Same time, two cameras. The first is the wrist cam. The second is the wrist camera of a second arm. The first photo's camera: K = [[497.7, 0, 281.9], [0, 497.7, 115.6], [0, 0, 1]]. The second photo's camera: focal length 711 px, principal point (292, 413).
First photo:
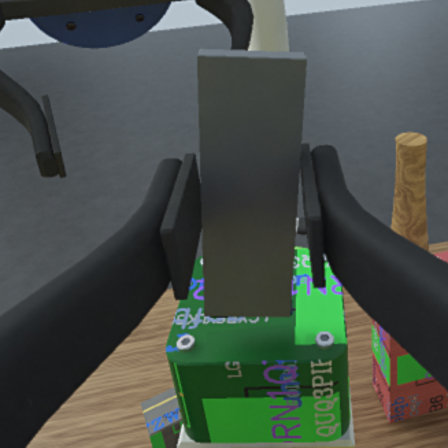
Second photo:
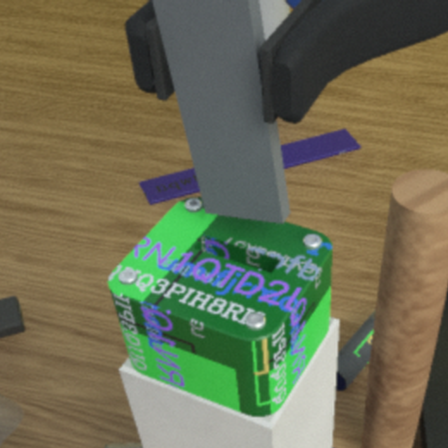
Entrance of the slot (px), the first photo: (251, 309)
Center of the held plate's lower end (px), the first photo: (247, 310)
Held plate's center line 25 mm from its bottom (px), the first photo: (249, 226)
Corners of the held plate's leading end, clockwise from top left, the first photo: (206, 303), (289, 304), (290, 317), (204, 317)
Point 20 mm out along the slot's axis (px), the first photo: (243, 247)
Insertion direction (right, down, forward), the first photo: [0.08, 0.91, 0.40]
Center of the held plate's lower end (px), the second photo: (247, 213)
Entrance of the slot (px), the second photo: (237, 253)
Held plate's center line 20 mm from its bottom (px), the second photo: (232, 136)
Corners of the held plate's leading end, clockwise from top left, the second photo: (213, 203), (290, 213), (283, 224), (205, 213)
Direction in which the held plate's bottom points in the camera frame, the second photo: [0.12, 0.64, 0.76]
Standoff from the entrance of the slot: 6.7 mm
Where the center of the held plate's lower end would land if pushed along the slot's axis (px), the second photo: (249, 235)
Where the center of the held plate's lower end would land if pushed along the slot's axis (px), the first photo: (250, 330)
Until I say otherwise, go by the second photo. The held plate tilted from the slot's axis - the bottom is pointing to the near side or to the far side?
Near side
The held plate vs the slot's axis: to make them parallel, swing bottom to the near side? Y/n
No
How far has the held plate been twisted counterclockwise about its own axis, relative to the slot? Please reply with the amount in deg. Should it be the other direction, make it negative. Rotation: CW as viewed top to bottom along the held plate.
+4
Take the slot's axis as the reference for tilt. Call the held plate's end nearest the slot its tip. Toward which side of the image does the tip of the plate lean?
Right
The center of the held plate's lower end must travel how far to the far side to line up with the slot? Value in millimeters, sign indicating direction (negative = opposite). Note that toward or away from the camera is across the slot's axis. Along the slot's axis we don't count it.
-6.5
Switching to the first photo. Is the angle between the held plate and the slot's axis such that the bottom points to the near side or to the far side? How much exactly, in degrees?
1° to the far side
